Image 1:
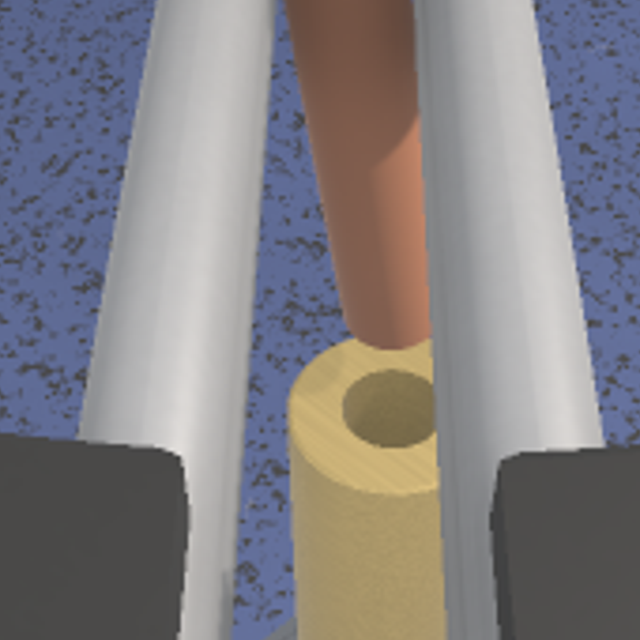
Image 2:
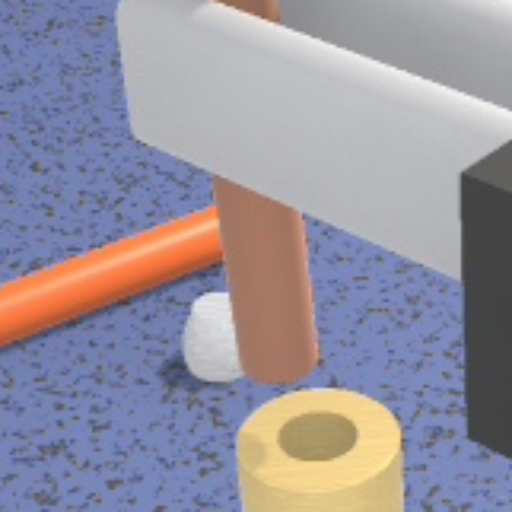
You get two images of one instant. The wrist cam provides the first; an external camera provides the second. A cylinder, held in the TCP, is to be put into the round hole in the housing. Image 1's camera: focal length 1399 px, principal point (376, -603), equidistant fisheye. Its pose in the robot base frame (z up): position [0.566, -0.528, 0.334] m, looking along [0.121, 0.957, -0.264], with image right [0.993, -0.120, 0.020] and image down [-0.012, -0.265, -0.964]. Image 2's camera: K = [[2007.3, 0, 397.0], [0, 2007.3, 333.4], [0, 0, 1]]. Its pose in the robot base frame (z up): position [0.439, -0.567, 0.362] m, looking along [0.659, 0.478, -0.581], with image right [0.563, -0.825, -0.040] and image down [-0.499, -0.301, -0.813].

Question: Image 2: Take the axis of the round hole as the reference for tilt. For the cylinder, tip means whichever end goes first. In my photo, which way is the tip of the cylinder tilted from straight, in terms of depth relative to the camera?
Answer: Away from the camera
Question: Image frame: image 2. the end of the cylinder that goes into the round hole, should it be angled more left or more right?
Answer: left
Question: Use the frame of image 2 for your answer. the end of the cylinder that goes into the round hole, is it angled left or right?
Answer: right
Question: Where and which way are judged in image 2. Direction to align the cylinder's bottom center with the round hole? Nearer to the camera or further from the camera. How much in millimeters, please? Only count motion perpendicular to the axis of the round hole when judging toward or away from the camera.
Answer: nearer, 3.8 mm
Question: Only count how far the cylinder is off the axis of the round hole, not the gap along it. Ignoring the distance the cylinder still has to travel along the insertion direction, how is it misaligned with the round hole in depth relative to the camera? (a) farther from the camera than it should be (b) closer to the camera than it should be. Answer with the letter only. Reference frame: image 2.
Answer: a
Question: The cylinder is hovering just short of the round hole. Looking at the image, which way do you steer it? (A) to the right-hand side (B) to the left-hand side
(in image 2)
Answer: A
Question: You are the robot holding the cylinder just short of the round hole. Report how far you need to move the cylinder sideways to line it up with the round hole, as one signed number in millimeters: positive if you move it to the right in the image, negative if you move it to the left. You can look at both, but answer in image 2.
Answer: +3.6 mm
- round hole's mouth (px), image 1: (393, 408)
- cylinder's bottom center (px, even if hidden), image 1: (394, 314)
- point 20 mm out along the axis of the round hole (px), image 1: (400, 280)
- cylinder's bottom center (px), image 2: (279, 360)
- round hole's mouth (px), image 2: (317, 436)
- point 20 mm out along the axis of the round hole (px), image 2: (306, 292)
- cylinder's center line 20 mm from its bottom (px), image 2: (260, 225)
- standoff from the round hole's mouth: 8.4 mm
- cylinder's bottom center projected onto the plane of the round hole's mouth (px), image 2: (284, 419)
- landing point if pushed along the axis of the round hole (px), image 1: (392, 364)
